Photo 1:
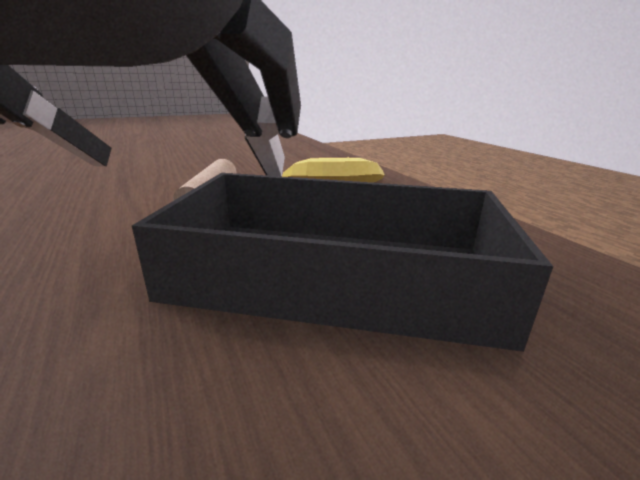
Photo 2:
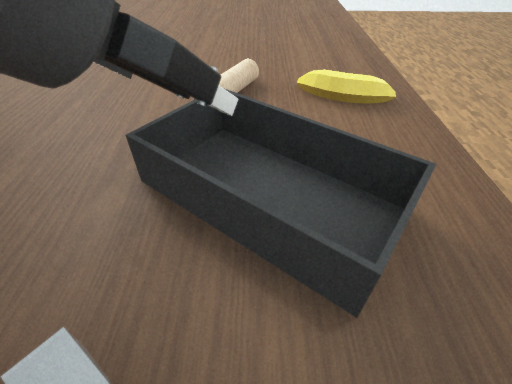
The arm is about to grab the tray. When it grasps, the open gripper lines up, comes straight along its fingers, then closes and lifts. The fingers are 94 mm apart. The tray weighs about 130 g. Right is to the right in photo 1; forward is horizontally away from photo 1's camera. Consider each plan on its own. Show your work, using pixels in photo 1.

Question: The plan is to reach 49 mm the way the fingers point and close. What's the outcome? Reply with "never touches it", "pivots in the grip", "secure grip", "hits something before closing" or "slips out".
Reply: Open fingertips: (155, 190) and (284, 198)
Their height above the table: 33 mm
Way in: clear.
The fingers overlap it by 23 mm from their tips.
Width at the pads: 4 mm
Once gripped, the pads press on it head-on.
Weight: about 130 g
Center of mass: (336, 251)
The pads can hold that.
Answer: secure grip

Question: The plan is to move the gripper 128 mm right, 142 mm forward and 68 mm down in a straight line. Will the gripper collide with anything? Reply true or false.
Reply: Path of the gripper's tip: (186, 161) to (371, 197)
Height above the table: 64 mm to -3 mm
After 58 mm, a finger hits the tray at (344, 182).
Answer: true

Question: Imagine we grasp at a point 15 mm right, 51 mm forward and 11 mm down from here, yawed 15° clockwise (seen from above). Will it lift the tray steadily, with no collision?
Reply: Open fingertips: (181, 153) and (293, 167)
Their height above the table: 53 mm
Way in: clear.
Between the pads: nothing. They close 7 mm short of it.
Answer: No
